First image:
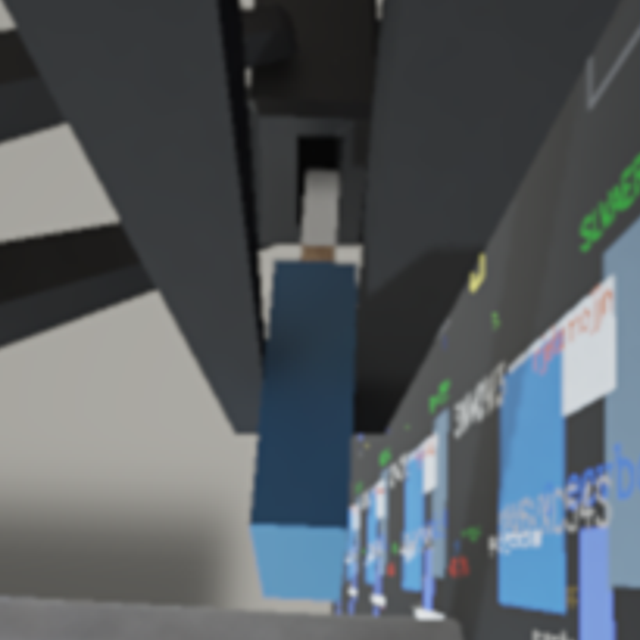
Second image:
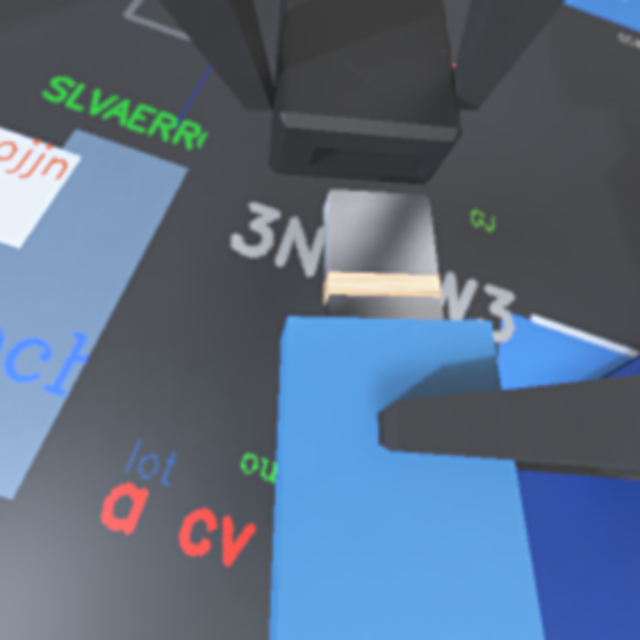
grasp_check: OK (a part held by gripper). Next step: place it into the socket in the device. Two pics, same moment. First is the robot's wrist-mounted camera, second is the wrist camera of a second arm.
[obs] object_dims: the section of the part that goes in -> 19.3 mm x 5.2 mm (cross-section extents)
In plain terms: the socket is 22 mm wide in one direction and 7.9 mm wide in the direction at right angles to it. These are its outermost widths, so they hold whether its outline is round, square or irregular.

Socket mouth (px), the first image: (318, 183)
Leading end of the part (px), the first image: (322, 209)
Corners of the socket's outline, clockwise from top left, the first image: (297, 134), (344, 136), (337, 226), (296, 225)
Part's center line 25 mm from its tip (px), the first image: (314, 330)
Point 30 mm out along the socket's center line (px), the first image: (319, 323)
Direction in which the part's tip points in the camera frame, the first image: [0.04, -0.90, 0.43]
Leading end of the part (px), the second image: (376, 198)
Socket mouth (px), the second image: (366, 161)
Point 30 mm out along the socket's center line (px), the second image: (372, 316)
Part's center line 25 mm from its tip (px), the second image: (384, 332)
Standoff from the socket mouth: 8 mm
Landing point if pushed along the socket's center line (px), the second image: (375, 163)
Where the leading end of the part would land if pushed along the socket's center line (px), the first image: (322, 176)
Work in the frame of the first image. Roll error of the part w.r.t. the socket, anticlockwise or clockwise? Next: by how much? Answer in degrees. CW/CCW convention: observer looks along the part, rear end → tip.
Anticlockwise, 1°
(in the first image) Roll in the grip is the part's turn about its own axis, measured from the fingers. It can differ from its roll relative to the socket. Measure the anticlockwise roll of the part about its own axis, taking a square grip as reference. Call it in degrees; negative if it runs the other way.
0
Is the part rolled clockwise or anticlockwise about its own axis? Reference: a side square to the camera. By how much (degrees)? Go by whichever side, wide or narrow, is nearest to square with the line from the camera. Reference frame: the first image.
Anticlockwise, 2°
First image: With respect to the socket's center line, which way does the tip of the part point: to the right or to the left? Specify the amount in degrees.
Right, 3°
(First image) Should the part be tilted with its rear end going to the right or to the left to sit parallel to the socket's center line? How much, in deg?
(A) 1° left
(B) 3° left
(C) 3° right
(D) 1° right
C
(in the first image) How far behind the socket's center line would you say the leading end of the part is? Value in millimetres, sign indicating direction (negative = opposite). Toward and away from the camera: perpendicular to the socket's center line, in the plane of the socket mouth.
-2
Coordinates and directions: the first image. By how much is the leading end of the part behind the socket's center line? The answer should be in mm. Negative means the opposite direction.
-2
